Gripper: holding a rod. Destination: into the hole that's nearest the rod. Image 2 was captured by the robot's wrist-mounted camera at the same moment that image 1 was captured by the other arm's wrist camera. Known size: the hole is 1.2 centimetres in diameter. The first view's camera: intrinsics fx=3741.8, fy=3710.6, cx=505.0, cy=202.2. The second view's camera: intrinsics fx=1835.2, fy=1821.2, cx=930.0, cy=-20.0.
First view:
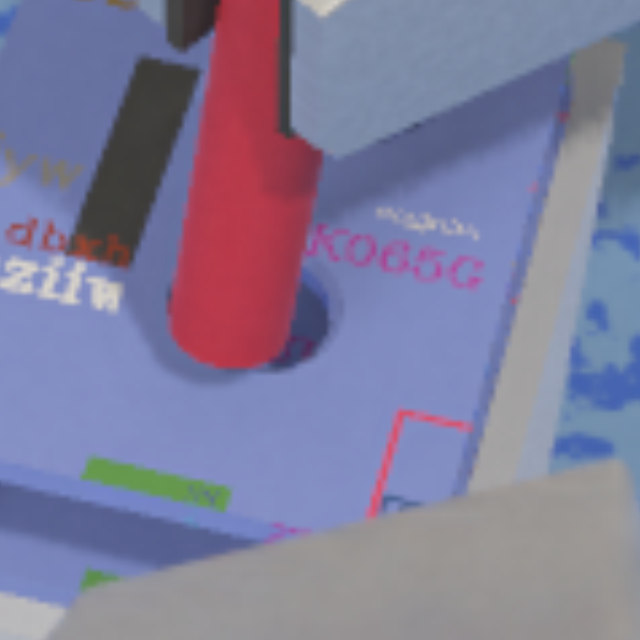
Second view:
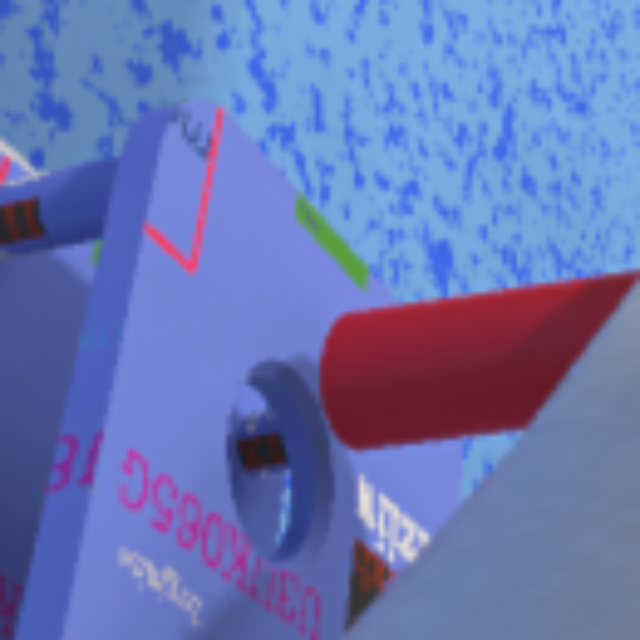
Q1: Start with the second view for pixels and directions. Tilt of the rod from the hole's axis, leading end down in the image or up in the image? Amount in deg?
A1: 4° up
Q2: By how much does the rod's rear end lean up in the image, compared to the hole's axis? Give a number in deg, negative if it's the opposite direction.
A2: -4
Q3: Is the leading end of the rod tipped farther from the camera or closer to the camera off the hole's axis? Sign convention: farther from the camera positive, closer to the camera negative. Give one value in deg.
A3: 6
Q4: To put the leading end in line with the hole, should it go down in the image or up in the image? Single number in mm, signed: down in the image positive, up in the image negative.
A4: 4.4
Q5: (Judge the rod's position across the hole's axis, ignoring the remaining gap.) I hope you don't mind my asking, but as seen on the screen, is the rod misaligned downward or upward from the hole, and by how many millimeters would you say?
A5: Upward, 4.4 mm
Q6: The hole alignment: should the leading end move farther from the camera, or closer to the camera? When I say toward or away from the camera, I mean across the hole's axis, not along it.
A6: Closer
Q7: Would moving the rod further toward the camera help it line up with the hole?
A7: Yes
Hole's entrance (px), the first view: (255, 304)
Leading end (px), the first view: (228, 324)
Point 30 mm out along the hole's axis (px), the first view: (275, 48)
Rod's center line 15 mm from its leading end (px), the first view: (253, 186)
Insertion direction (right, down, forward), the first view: [-0.10, 0.64, 0.76]
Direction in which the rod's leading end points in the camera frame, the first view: [-0.17, 0.70, 0.69]
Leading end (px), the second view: (357, 380)
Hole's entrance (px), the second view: (283, 466)
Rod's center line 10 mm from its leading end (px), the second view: (495, 361)
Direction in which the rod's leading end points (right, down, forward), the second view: [-0.96, 0.17, 0.21]
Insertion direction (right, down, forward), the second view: [-0.97, 0.22, 0.10]
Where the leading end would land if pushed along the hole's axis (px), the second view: (299, 392)
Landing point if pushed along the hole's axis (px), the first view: (226, 357)
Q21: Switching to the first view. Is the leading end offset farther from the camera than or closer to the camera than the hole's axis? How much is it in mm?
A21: 5.4 mm closer
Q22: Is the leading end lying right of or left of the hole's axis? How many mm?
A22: 1.9 mm left
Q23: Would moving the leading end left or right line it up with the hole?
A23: Right
